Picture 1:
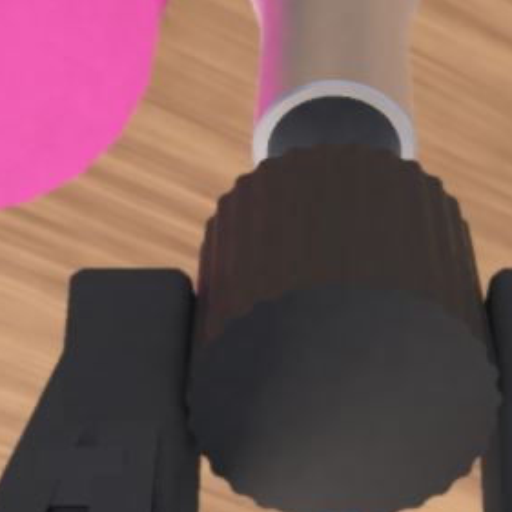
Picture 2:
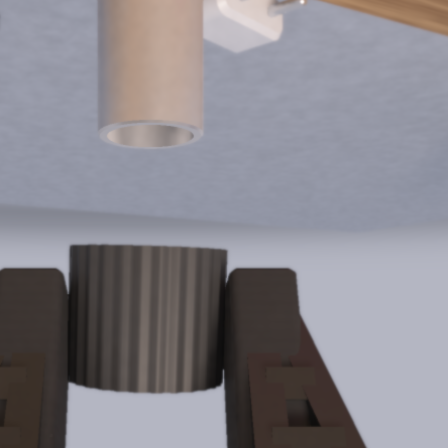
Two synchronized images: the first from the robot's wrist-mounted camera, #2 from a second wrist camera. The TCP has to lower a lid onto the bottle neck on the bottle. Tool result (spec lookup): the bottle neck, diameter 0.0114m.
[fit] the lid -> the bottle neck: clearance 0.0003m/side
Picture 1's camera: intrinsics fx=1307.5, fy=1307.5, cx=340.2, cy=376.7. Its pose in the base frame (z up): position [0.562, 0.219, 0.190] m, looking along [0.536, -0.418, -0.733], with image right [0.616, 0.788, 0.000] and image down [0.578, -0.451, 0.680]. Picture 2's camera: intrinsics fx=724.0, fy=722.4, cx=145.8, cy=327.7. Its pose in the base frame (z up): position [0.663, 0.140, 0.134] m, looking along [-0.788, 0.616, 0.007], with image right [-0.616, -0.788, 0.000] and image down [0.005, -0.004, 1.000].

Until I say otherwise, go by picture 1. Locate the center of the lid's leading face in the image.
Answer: [336, 262]
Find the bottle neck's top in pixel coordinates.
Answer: [334, 154]
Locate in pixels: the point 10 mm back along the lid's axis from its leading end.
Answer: [341, 360]
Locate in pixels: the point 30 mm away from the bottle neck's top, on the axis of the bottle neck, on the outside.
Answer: [332, 472]
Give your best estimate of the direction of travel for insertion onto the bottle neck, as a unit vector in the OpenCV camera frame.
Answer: [0.00, -0.68, 0.73]
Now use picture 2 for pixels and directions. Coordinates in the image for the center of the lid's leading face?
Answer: [148, 247]
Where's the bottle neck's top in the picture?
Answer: [150, 136]
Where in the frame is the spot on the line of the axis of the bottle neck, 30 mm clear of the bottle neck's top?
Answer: [150, 413]
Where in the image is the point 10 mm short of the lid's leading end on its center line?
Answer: [145, 339]
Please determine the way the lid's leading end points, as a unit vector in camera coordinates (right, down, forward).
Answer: [0.03, -1.00, -0.08]
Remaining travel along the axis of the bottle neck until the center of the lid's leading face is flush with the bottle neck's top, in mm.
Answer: 12.0 mm
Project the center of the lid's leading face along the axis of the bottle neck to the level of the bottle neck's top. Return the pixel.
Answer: [148, 136]
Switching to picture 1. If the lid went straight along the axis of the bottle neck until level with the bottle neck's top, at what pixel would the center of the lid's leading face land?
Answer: [337, 155]
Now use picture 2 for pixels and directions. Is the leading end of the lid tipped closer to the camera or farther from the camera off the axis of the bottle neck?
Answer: closer
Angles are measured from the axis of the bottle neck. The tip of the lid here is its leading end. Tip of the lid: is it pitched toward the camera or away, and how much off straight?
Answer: Toward, 4°
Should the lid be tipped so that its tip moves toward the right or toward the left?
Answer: Its tip should move toward the left.
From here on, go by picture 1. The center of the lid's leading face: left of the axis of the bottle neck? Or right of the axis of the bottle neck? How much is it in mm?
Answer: 0.2 mm right
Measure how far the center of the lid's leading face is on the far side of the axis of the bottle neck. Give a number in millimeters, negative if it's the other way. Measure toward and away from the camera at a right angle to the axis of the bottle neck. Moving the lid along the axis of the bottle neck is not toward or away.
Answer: 0.0
